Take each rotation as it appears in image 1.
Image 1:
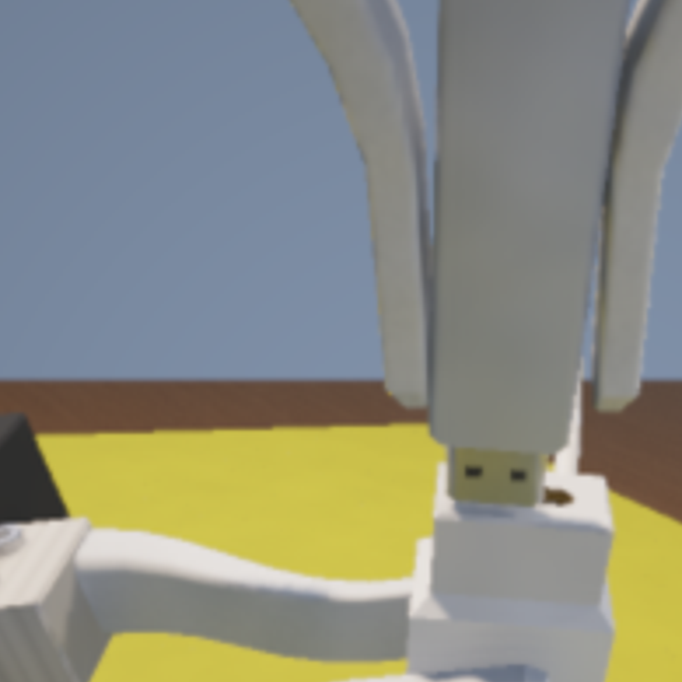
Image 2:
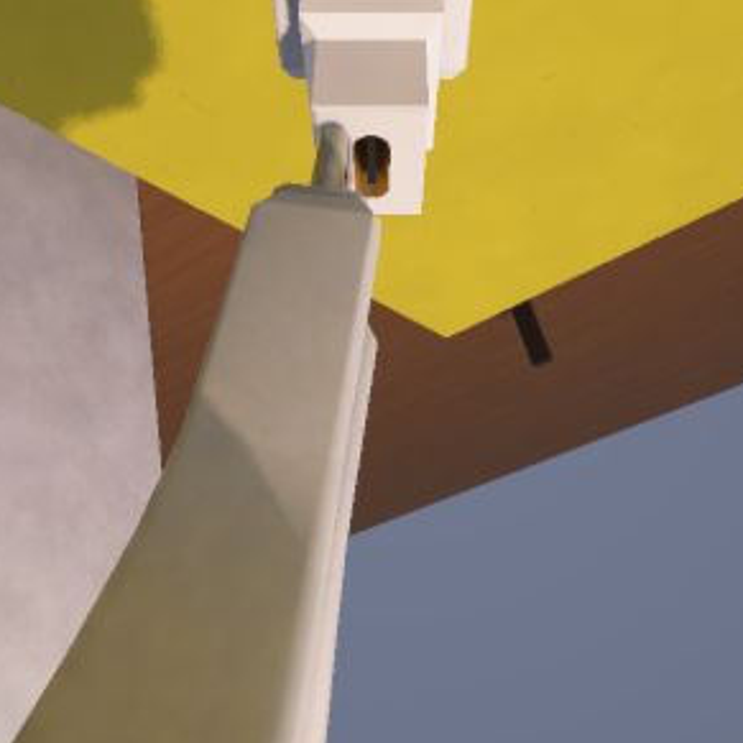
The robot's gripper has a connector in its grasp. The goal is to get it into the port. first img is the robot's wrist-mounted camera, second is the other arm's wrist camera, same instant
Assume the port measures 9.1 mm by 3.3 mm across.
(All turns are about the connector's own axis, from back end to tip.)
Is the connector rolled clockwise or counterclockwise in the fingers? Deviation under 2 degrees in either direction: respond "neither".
neither
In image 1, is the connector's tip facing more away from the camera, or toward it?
Away
